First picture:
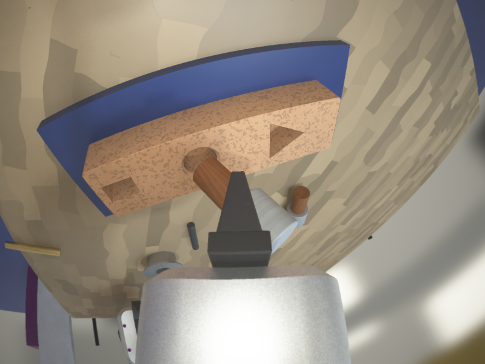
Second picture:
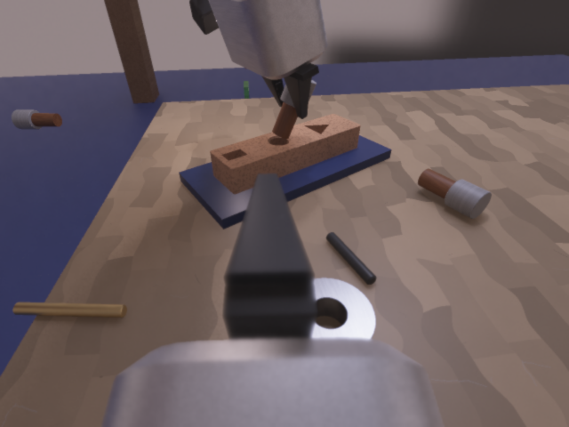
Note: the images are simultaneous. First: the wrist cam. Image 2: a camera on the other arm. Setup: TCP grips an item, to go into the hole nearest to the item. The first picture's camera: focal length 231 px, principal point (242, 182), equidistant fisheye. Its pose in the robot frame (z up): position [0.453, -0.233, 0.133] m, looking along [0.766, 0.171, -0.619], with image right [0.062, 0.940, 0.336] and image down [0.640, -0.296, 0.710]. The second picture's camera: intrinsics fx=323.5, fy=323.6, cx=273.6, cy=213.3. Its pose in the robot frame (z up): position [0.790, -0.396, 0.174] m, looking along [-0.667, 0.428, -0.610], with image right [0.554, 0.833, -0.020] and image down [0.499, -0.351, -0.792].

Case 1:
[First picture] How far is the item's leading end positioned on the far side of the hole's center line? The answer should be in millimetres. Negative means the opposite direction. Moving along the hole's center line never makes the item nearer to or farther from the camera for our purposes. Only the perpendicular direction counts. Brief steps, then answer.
The first picture: tip at (205, 171), hole at (201, 163)
The second picture: tip at (280, 134), hole at (279, 140)
Let g be the gap along the axis, d the offset away from the first picture's camera, and s the offset to the right in the first picture
s ≈ 1.0 mm
In the first picture it looks 5.0 mm out along the axis: 0.69 g + 0.72 d = 5.0
In the second picture it looks 5.6 mm out along the axis: 0.91 g - 0.34 d + 0.25 s = 5.6
Solving: g = 6.2 mm, d = 1.0 mm
Answer: 1.0
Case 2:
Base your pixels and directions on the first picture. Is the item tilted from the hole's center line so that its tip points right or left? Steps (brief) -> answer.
Tip at (205, 171)
50 mm back along its center line: (271, 234)
If it were straight, that would be at (234, 250)
The difference has a component of 42.4 px right
At about 2.23 px/mm, that's 42.4 / 2.23 = 19.0 mm
Its tail end leans asin(19.0 / 50) = 22° that way, so its tip points left
Answer: left
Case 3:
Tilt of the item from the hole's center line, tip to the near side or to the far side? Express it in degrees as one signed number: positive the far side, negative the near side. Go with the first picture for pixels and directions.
-8
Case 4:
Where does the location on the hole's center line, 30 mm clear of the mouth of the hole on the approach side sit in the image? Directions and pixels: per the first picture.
(214, 203)
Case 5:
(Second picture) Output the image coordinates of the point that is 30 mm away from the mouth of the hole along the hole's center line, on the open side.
(278, 110)
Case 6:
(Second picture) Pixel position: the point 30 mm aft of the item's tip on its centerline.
(292, 104)
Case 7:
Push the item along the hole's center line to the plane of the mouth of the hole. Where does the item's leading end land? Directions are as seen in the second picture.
(280, 140)
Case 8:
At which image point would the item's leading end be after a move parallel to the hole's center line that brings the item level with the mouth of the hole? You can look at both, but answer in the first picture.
(203, 163)
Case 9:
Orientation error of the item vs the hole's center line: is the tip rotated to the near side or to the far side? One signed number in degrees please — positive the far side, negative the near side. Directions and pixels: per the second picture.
-8
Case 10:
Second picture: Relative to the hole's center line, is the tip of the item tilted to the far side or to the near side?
near side
